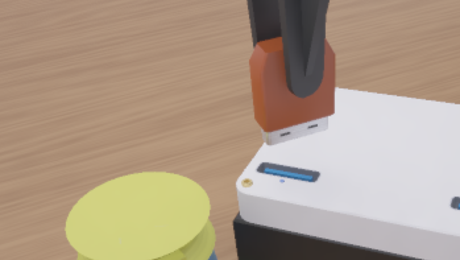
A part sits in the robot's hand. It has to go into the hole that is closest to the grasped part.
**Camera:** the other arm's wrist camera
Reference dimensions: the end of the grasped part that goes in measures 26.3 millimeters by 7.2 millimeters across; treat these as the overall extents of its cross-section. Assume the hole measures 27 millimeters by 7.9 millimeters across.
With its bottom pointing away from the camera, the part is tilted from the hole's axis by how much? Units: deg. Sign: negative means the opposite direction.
0
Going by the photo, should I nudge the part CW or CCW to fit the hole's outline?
Nudge it 44° CW.
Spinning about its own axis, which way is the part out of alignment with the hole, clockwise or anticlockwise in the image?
It's out anticlockwise.
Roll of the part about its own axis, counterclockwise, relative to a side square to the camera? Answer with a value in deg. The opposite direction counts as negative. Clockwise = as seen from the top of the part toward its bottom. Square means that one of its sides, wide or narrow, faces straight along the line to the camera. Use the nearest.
22
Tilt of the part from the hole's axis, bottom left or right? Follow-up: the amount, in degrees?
0 degrees
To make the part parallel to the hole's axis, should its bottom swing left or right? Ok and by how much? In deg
0 degrees
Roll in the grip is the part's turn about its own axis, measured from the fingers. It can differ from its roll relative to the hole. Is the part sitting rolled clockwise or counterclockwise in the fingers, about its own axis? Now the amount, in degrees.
clockwise, 13 degrees
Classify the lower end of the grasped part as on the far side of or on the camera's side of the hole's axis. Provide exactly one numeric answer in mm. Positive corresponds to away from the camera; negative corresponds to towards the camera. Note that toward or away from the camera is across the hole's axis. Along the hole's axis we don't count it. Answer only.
-2
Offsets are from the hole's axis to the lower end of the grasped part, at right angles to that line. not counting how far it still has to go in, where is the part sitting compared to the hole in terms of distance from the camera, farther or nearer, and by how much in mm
nearer, 2 mm
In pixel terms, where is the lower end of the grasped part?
(295, 133)
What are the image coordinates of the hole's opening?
(288, 172)
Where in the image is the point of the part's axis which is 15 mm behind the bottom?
(294, 98)
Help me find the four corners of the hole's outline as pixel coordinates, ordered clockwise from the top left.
(262, 161), (321, 172), (315, 183), (254, 171)
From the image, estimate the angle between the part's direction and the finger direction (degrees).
0 degrees
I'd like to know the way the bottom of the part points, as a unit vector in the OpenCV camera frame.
[0.06, 0.70, 0.71]
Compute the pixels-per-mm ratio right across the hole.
2.4
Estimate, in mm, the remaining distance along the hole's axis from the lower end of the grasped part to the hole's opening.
19 mm
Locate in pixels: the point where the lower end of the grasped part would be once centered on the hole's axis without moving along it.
(285, 131)
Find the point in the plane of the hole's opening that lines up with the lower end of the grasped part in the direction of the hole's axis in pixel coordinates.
(297, 174)
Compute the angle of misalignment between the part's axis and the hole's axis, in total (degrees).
0 degrees
